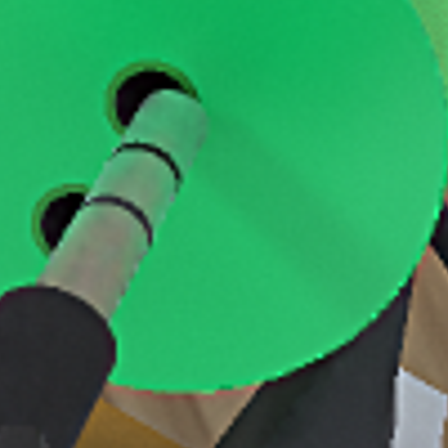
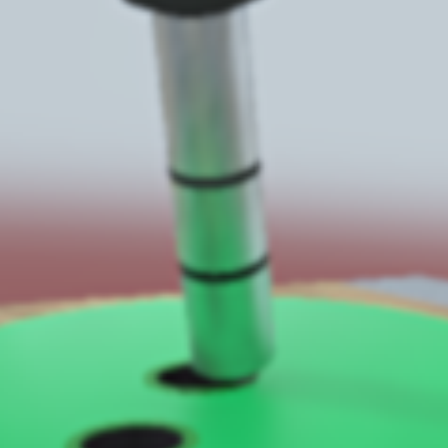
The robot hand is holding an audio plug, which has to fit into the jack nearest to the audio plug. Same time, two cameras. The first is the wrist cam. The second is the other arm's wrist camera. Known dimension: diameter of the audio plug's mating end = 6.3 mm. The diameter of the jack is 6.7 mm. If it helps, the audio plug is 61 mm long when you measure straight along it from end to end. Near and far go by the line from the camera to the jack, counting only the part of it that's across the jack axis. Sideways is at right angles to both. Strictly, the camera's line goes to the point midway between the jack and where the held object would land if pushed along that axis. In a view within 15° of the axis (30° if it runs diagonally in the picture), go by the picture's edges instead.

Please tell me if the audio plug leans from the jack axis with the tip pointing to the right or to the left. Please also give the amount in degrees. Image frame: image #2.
Right, 5 deg
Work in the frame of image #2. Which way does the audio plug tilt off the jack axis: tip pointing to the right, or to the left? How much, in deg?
Right, 5 deg
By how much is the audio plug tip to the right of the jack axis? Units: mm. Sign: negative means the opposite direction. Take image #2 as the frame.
2
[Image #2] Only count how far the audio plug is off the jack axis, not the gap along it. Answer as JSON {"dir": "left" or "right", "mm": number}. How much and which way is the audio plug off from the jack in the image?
{"dir": "right", "mm": 2}
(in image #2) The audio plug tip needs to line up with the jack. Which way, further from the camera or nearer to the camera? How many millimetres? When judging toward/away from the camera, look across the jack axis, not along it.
0 mm
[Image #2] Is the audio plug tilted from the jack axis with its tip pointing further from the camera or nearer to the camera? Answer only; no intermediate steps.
Further
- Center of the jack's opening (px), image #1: (152,105)
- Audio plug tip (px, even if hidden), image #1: (177,115)
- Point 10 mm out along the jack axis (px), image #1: (130,146)
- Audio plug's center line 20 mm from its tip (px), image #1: (99,254)
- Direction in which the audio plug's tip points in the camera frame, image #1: [0.22, -0.49, 0.84]
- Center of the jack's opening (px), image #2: (201,376)
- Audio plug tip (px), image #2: (234,365)
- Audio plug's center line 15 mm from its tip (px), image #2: (216,188)
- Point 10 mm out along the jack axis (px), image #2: (201,247)
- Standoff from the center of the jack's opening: 1 mm
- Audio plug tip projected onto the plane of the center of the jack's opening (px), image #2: (234,375)
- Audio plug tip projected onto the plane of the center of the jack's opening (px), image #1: (178,112)
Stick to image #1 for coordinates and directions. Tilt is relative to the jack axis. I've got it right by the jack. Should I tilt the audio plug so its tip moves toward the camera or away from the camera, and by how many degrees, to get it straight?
Tip away from the camera, 16°
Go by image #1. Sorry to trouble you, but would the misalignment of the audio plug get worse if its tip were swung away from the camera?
No
